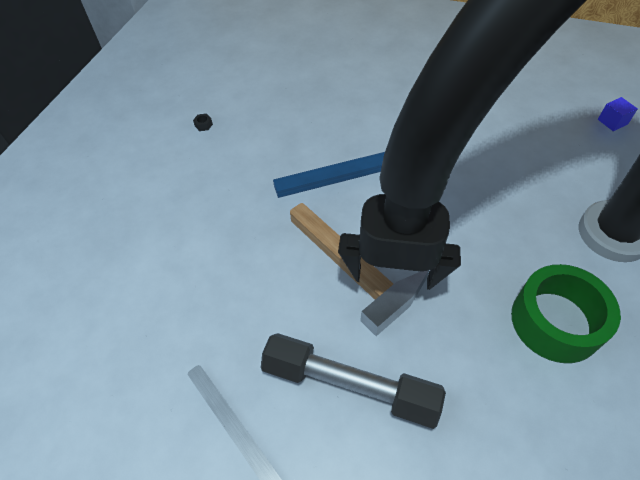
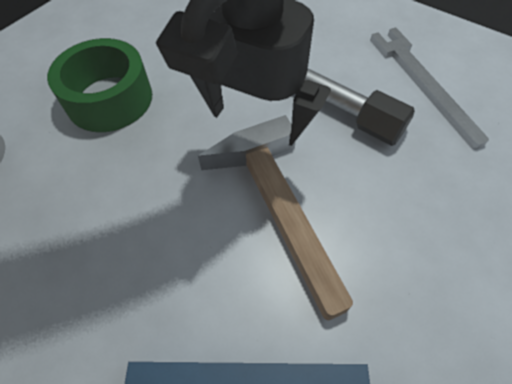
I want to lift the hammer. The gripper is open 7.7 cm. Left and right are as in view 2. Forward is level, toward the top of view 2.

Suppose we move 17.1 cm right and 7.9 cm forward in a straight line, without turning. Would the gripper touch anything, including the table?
No
